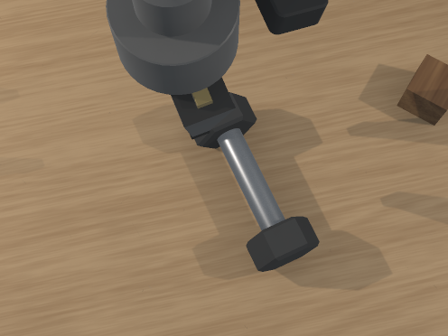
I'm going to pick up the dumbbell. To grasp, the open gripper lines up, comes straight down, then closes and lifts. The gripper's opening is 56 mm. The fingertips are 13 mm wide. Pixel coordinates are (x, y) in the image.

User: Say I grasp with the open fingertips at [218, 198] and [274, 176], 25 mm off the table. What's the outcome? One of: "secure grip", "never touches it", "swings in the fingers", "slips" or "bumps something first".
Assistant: secure grip
